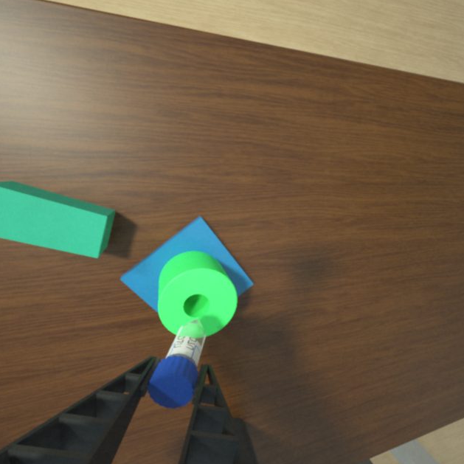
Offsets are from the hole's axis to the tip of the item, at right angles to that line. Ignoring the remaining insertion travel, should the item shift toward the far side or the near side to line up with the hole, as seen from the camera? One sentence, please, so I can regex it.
It should shift toward the near side.

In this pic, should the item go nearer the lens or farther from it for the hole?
Nearer

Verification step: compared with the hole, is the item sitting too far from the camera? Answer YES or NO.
YES

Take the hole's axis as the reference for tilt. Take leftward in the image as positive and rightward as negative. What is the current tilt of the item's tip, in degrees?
-18°

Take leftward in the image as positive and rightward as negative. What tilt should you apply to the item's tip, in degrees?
18°

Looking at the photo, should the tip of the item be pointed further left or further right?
It should be pointed further left.

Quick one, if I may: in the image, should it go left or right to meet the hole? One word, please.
right

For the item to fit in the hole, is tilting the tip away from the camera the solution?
No

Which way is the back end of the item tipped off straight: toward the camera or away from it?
The back end is tipped toward the camera.

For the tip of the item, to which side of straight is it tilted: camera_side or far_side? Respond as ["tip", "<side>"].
["tip", "far_side"]
